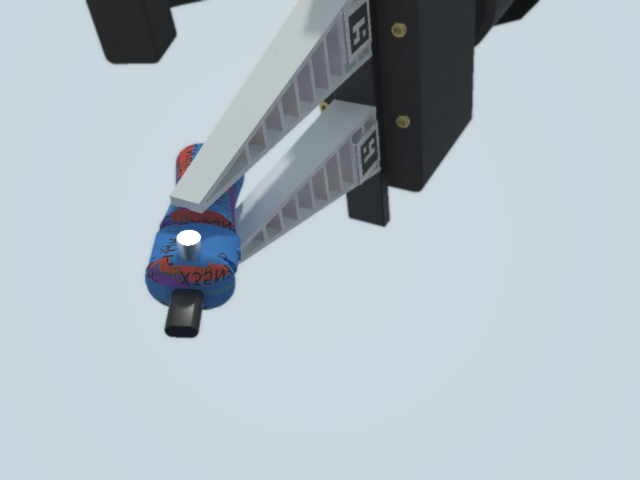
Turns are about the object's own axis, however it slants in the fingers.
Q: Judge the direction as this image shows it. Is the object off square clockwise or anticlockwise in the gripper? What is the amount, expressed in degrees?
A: 11 deg clockwise

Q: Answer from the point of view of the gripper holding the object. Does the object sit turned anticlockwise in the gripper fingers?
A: yes

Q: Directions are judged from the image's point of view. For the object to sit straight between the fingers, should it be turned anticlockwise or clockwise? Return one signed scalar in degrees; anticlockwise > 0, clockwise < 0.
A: 11

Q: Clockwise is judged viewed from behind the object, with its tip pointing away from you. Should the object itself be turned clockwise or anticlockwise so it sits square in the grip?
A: clockwise

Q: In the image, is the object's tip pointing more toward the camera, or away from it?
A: toward
